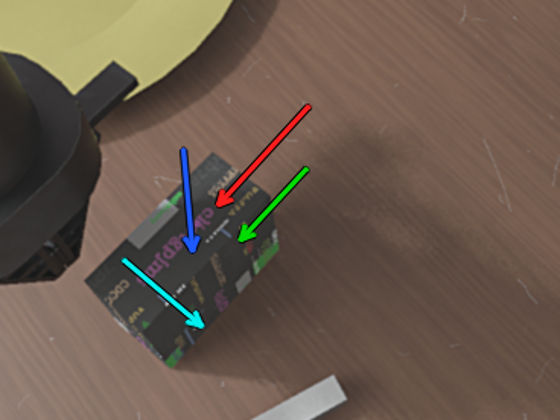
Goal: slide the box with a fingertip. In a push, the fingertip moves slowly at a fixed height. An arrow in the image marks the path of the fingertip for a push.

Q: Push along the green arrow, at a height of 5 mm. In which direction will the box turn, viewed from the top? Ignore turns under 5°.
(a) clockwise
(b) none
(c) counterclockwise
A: b
